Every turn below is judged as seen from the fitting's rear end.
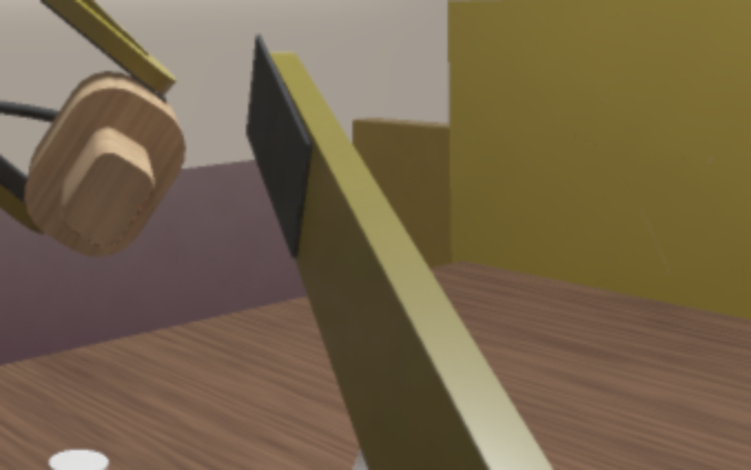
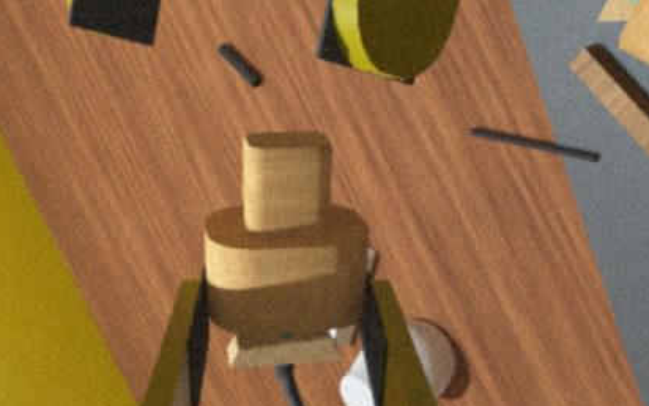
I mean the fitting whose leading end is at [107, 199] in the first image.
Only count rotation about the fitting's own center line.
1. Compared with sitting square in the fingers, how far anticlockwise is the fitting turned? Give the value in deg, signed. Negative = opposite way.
-7
